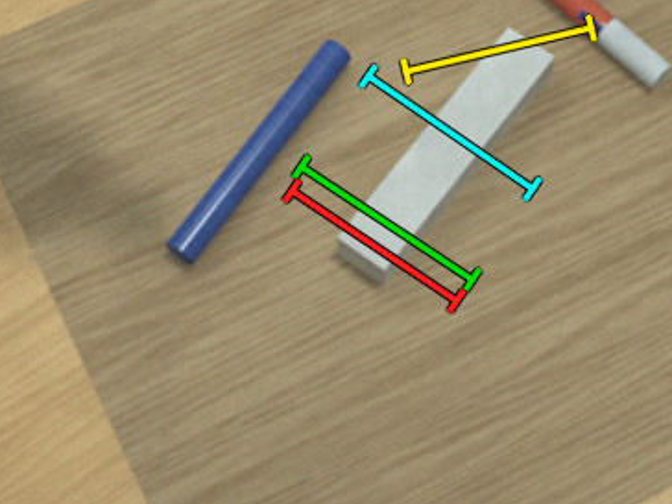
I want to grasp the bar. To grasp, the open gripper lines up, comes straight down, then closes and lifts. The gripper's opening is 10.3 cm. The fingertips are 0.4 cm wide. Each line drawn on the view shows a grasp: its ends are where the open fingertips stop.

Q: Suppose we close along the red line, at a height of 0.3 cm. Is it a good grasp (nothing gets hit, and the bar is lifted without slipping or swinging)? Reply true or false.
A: true
